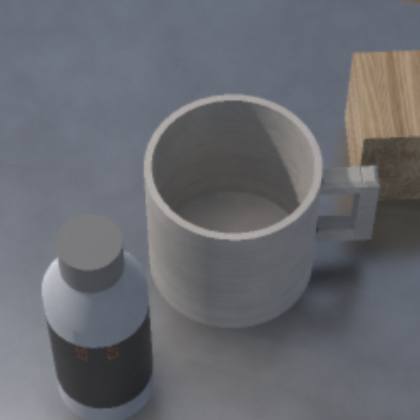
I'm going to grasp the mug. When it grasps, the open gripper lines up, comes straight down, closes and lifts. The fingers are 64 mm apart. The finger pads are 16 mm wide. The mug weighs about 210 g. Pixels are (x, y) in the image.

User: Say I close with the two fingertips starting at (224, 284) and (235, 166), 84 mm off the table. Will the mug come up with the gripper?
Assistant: No.
